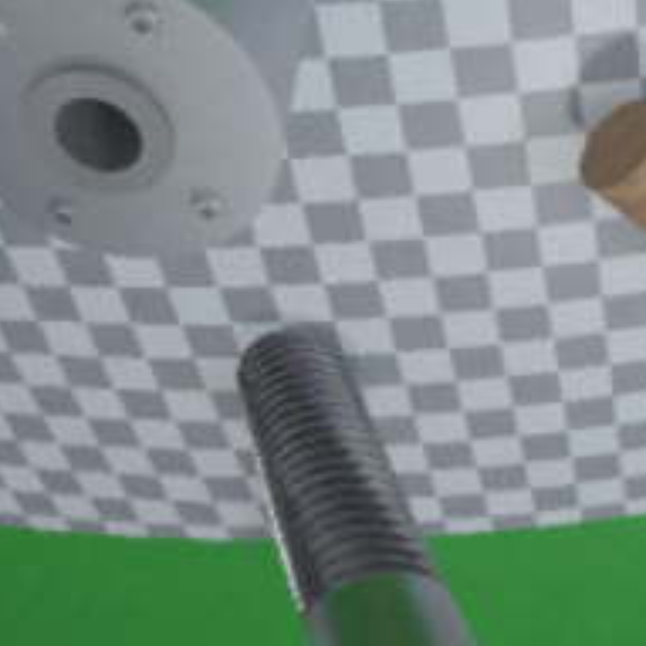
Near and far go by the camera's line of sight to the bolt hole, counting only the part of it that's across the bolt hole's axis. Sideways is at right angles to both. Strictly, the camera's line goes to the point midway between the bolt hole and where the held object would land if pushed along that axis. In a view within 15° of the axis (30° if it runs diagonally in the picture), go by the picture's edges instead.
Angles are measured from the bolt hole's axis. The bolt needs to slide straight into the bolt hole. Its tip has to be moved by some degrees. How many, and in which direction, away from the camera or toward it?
18.2 degrees, toward the camera.
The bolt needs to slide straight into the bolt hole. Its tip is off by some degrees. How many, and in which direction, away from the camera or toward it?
18.2 degrees, away from the camera.
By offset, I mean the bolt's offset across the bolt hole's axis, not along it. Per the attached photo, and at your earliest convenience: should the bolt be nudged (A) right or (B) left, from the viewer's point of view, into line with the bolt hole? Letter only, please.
B
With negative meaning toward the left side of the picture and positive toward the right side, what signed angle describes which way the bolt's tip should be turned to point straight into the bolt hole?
+10.5°
